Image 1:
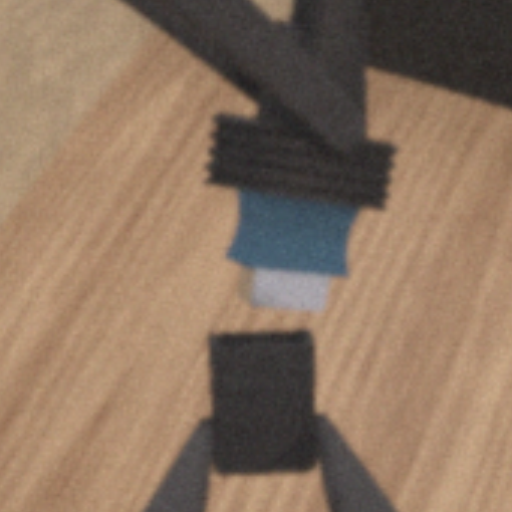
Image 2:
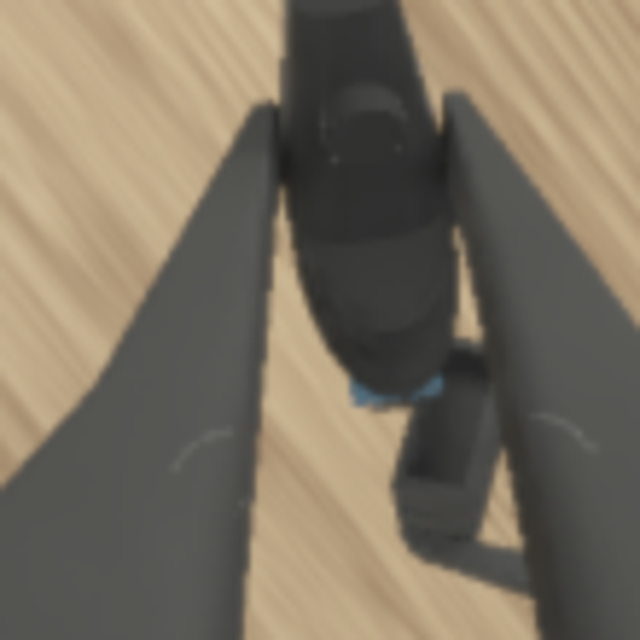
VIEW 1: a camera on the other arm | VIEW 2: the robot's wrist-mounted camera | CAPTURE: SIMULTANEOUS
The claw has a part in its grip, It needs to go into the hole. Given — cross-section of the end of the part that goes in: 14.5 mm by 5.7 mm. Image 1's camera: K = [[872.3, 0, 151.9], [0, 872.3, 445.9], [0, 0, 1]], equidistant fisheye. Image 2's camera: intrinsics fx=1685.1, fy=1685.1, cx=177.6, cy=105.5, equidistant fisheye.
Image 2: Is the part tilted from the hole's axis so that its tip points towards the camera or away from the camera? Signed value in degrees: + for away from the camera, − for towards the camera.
-13
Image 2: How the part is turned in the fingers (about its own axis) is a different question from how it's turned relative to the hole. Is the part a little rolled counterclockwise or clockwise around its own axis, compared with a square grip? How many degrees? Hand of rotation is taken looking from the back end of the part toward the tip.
6 degrees counterclockwise
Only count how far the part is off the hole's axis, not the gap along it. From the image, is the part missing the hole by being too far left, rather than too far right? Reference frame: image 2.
Yes
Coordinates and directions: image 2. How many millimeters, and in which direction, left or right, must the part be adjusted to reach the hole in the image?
6.0 mm, right
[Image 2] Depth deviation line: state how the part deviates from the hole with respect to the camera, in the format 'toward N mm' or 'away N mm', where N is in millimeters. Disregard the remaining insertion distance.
away 6.3 mm
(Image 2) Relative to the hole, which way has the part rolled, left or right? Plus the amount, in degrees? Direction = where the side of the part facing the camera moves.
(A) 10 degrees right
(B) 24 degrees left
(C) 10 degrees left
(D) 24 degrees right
D
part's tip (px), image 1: [280, 304]
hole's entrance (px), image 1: [260, 338]
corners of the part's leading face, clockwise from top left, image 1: [238, 298], [306, 303], [321, 311], [251, 306]
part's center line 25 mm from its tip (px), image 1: [305, 162]
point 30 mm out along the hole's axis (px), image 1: [252, 157]
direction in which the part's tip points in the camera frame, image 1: [-0.14, 0.92, 0.38]
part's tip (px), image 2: [387, 355]
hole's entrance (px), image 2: [451, 415]
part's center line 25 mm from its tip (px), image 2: [368, 204]
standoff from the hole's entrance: 3.4 mm
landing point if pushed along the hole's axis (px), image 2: [389, 367]
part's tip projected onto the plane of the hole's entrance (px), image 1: [280, 323]
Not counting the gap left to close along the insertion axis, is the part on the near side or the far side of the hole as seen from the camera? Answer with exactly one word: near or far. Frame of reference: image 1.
far
